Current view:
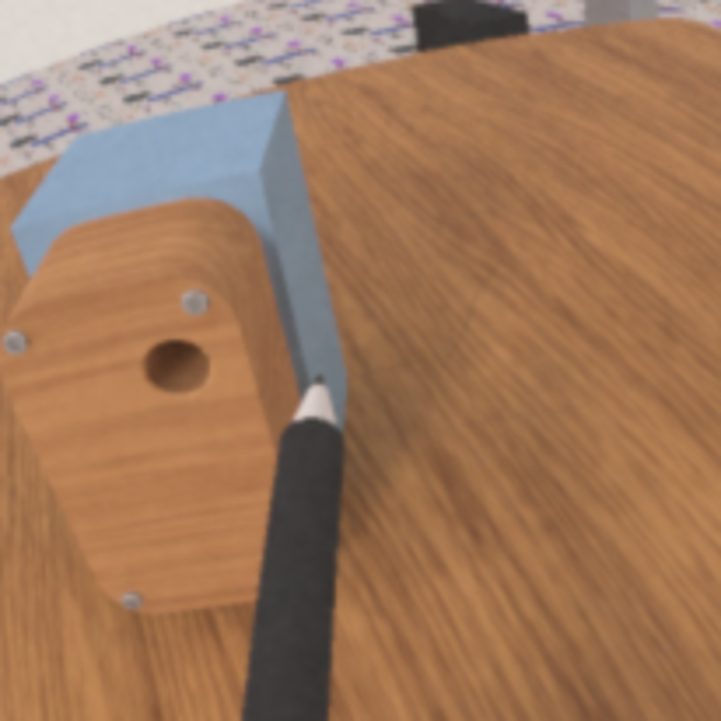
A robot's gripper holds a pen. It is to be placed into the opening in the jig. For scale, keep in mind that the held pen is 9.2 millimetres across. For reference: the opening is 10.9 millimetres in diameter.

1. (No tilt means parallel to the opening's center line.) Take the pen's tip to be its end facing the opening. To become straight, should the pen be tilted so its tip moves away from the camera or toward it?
It should be tilted so its tip moves toward the camera.
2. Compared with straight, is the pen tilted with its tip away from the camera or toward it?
It's tilted with its tip away from the camera.
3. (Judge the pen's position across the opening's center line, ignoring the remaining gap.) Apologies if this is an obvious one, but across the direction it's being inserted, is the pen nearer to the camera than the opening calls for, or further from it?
nearer
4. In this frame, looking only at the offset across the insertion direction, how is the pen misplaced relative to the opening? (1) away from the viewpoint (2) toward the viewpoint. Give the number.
2
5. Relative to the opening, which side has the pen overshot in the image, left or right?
Right
